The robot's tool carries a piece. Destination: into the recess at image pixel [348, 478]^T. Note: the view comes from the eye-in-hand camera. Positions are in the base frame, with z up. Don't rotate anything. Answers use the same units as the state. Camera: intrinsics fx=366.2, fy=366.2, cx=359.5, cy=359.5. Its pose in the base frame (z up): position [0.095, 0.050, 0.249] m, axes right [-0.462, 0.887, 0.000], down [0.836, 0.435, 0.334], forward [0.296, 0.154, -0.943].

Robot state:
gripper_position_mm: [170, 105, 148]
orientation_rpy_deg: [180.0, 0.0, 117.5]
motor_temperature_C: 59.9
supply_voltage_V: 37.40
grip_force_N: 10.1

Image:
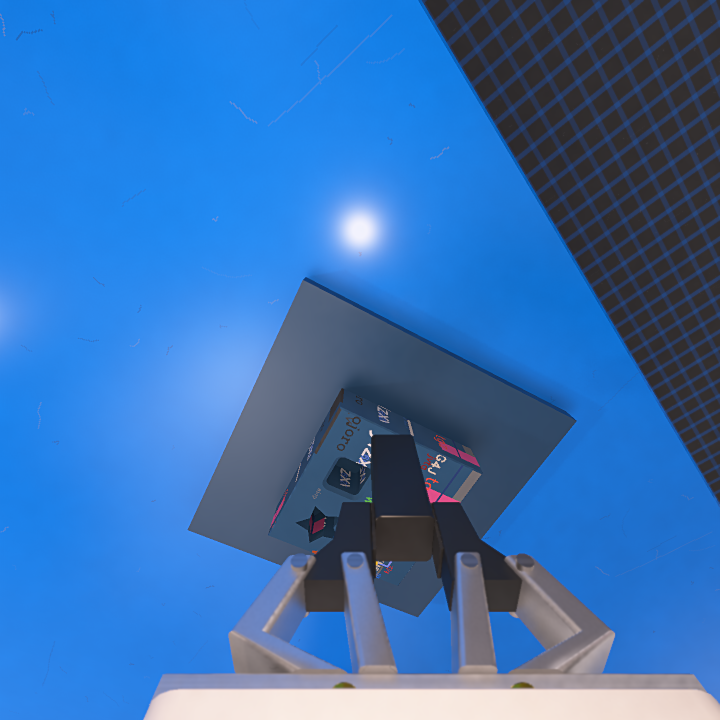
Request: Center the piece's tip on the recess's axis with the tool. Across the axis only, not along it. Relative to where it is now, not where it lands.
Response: [40, -2, 0]
